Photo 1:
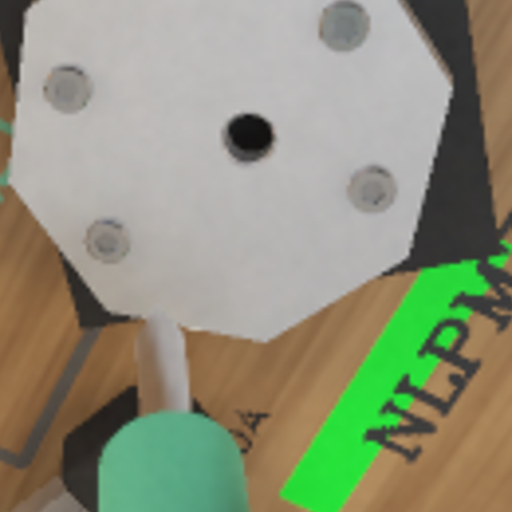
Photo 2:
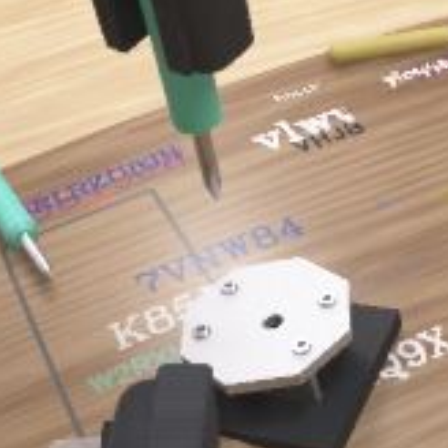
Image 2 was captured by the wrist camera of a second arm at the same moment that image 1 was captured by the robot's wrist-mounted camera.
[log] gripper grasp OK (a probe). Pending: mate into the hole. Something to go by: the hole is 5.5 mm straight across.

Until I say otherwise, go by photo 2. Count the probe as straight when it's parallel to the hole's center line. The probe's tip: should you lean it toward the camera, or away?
toward
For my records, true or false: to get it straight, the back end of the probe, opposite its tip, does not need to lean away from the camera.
False
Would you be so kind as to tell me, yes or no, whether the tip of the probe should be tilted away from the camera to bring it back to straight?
No
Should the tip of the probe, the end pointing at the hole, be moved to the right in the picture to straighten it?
Yes
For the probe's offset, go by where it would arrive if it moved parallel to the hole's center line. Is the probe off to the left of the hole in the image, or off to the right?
It's off to the left.
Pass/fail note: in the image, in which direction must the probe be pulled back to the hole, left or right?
Right
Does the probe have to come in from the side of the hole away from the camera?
Yes
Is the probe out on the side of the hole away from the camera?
Yes
